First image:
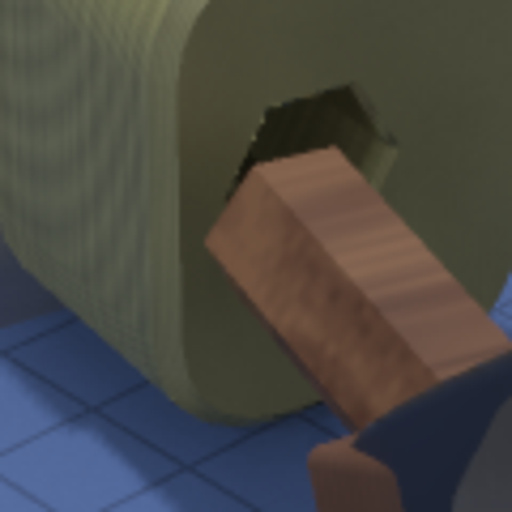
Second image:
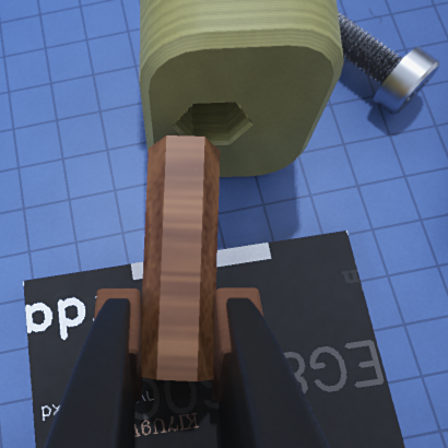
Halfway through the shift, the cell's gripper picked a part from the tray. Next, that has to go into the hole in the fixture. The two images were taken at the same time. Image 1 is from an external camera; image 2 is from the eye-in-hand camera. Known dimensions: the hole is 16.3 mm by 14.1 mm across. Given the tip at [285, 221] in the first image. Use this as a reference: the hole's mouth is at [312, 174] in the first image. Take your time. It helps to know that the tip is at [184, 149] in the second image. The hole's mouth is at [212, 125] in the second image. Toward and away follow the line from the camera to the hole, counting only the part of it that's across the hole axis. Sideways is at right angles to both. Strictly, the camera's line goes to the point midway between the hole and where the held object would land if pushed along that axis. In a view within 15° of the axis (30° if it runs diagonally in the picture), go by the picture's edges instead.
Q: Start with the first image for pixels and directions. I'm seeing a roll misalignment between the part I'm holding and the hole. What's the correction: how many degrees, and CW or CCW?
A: 2.2° CCW

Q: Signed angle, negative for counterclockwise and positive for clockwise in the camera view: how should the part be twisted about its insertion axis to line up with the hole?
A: -2.2°

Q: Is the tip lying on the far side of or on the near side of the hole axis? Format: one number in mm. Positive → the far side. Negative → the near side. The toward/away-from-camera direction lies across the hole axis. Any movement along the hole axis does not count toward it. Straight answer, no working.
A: -4

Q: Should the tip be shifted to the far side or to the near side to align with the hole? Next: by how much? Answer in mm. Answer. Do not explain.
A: Far side, 4 mm

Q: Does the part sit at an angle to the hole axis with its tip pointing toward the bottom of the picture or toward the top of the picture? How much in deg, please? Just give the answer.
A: Up, 8.0°

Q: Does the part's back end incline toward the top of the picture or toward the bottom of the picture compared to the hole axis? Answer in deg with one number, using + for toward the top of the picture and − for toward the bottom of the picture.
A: -8.0

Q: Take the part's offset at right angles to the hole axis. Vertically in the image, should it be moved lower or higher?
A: Higher
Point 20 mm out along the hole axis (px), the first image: [446, 276]
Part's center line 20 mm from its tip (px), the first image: [408, 363]
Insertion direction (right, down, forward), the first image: [-0.52, -0.37, 0.77]
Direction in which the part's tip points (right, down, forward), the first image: [-0.47, -0.51, 0.72]
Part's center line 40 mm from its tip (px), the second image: [177, 335]
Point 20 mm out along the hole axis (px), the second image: [215, 210]
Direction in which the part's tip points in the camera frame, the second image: [0.04, -0.99, 0.10]
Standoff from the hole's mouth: 6 mm
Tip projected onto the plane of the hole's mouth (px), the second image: [183, 126]
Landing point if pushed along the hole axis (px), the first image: [249, 193]
